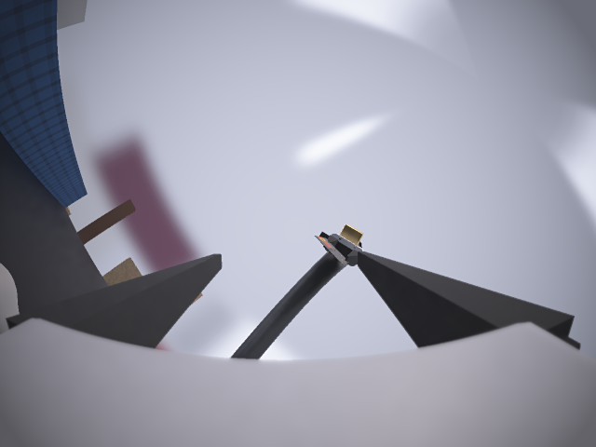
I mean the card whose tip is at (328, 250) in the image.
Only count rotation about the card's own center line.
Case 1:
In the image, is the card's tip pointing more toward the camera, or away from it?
Toward

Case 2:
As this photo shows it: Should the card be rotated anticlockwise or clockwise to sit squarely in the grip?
Anticlockwise

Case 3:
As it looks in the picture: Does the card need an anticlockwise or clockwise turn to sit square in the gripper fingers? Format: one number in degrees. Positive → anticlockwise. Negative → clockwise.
14

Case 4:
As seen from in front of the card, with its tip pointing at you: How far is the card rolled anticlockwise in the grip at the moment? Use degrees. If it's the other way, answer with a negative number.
-14
